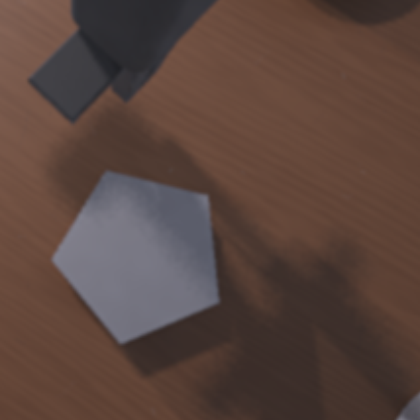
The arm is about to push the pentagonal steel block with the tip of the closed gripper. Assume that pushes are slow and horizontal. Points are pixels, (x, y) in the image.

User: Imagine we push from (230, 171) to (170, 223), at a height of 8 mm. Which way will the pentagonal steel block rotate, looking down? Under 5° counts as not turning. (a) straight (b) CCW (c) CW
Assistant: a
